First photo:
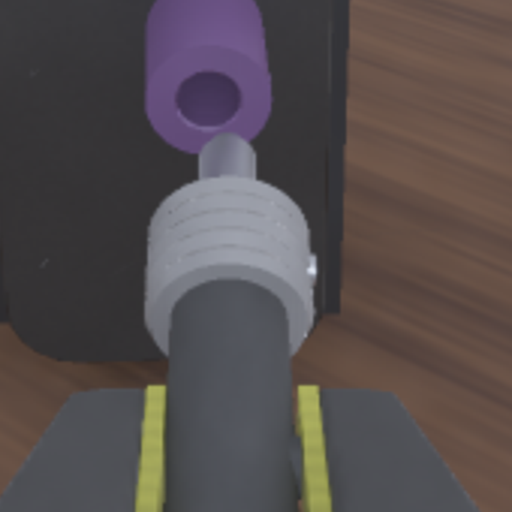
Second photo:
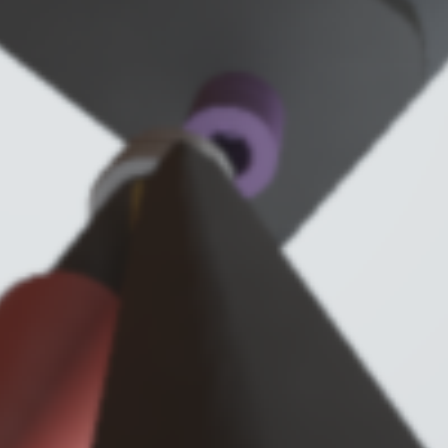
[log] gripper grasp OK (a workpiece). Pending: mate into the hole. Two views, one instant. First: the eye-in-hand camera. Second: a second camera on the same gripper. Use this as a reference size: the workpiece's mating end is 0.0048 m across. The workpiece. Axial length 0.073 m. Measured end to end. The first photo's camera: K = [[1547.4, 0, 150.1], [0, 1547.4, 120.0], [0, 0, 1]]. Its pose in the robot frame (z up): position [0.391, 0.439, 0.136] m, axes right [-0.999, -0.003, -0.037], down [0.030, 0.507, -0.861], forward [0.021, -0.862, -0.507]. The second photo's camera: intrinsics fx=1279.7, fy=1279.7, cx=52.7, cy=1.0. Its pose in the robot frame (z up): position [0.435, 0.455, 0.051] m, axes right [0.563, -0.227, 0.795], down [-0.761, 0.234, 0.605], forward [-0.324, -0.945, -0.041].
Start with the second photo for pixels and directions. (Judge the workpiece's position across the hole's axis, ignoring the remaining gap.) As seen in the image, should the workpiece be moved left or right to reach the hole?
Right
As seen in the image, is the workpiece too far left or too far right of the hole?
Too far left
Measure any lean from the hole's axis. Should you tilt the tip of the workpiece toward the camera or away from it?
toward
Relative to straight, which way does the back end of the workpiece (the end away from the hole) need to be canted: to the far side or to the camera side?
Far side
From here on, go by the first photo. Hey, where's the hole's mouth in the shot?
(208, 101)
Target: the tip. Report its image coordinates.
(227, 145)
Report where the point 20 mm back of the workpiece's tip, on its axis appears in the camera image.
(228, 305)
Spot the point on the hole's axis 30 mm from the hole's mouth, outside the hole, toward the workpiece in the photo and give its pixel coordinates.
(221, 316)
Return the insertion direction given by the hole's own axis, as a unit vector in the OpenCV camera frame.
[0.00, -0.51, 0.86]
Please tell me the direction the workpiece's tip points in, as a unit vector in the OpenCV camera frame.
[0.03, -0.59, 0.81]
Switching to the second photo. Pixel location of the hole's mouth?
(226, 154)
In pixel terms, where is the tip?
(193, 156)
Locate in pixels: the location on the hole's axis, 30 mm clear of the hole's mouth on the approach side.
(191, 275)
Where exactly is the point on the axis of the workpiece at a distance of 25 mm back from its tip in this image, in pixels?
(143, 231)
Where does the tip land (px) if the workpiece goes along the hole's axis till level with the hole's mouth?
(196, 147)
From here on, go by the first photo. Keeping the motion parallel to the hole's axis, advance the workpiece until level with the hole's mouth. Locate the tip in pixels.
(226, 129)
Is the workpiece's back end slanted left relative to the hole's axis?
Yes
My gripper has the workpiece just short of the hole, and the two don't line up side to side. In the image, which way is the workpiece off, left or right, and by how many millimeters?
Right, 1.3 mm
